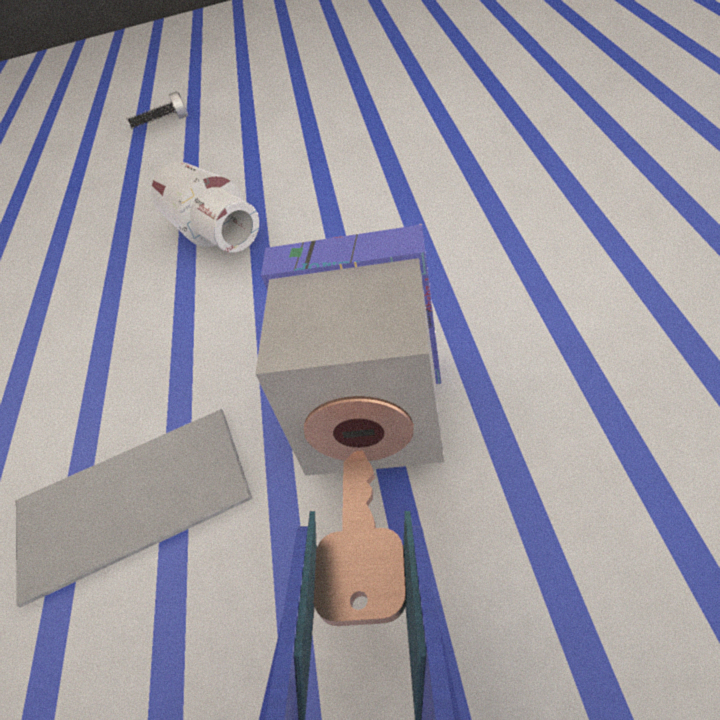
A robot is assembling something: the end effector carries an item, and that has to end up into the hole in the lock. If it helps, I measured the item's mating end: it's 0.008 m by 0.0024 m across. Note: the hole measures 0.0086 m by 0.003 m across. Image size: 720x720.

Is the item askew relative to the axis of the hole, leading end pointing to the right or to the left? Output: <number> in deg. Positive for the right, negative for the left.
0
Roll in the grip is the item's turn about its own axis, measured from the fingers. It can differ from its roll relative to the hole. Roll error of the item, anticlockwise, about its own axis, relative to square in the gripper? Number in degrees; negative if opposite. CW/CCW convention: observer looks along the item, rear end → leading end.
10
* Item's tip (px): (359, 453)
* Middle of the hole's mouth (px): (358, 433)
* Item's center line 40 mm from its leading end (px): (360, 610)
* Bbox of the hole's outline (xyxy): [342, 428, 375, 438]
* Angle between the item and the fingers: 22°
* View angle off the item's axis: 58°
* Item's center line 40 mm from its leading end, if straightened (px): (359, 610)
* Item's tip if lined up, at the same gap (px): (358, 453)
